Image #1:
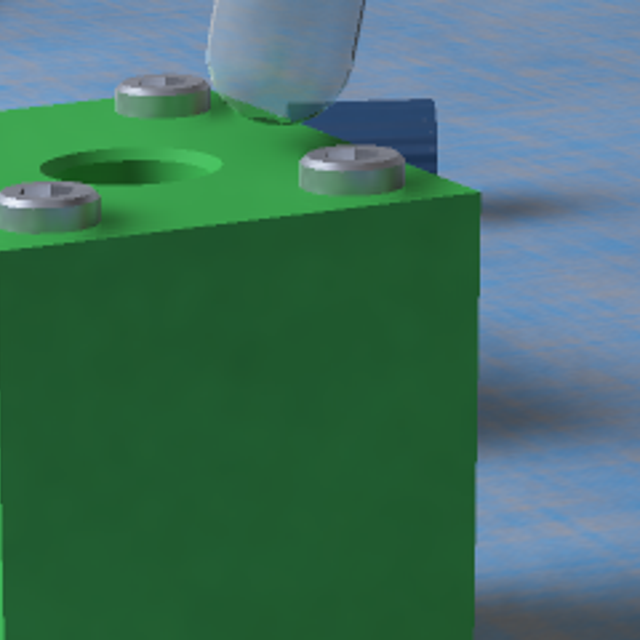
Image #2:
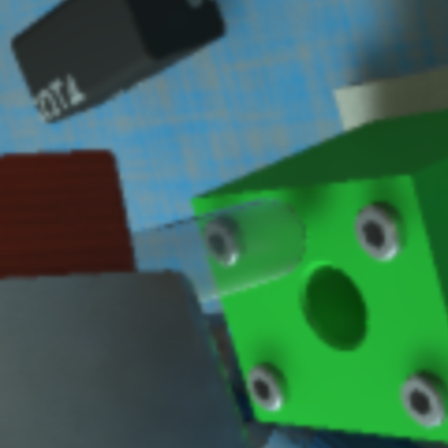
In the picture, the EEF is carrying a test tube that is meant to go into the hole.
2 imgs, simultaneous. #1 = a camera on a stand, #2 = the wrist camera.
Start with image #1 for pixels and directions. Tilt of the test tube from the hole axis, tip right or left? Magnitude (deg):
11° left
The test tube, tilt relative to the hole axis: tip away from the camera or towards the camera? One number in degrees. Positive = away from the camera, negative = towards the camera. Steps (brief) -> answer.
If it were straight, the test tube would be seen about 79° from end-on
It's seen about 76° from end-on
Its tail end leans 79 - 76 = 3° towards the camera, so its tip points away from the camera
Answer: +3
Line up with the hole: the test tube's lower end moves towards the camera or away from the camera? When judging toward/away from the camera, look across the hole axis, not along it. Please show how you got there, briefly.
Image #1: tip at [267, 121], hole at [130, 166]
Image #2: tip at [293, 231], hole at [332, 307]
Let g be the gap along the axis, d the offset away from image #1's camera, and s the offset to the right in image #1
s ≈ 8.4 mm
In image #1 it looks 2.5 mm out along the axis: 0.98 g + 0.21 d = 2.5
In image #2 it looks -9.7 mm across the axis (down is positive): -0.68 d - 0.73 s = -9.7
Solving: g = 1.4 mm, d = 5.2 mm
Answer: towards
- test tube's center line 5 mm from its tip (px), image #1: [282, 43]
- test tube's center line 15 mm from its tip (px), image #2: [200, 258]
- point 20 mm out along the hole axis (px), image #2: [202, 373]
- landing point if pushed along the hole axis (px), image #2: [302, 227]
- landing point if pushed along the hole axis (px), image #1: [267, 145]
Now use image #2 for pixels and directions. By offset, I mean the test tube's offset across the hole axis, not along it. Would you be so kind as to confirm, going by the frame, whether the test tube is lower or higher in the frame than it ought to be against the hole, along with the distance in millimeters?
Higher, 9.8 mm
